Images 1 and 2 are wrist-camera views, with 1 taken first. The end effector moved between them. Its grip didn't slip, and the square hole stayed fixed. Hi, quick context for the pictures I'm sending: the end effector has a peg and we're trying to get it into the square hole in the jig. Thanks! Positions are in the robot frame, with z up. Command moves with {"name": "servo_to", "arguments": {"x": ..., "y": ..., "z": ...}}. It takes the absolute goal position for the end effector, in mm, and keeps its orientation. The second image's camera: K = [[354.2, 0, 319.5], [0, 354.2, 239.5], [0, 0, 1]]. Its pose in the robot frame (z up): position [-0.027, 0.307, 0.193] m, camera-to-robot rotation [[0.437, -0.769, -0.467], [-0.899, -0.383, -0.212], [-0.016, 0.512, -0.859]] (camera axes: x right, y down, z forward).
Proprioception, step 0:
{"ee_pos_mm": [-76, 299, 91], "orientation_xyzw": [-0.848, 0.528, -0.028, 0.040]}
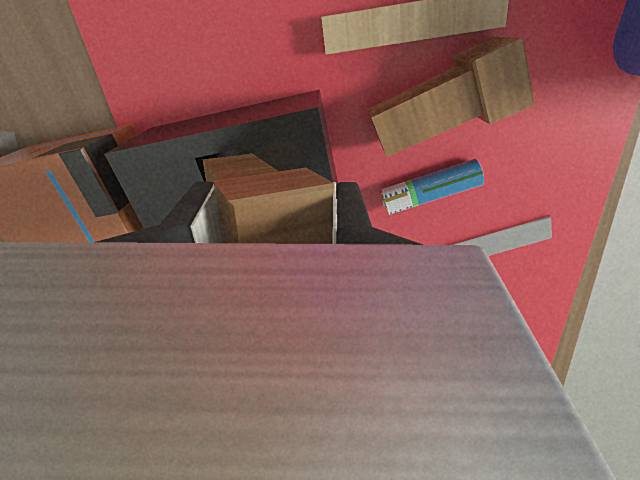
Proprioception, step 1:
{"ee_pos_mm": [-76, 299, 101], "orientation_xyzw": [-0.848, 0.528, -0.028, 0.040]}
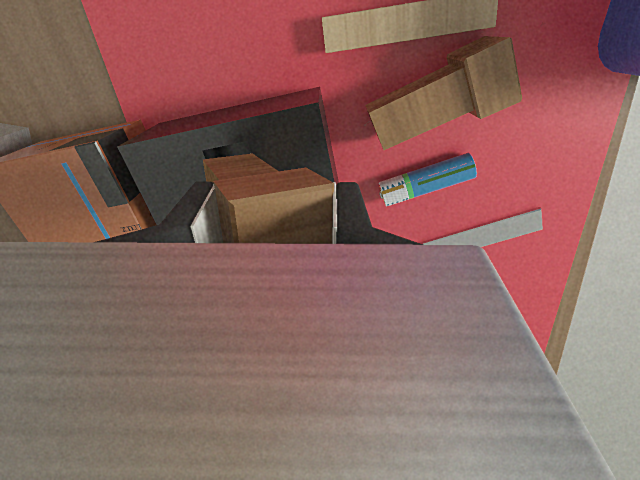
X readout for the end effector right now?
-76
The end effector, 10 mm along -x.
{"name": "servo_to", "arguments": {"x": -86, "y": 299, "z": 101}}
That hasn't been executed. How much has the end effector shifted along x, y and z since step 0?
[0, 0, 10]
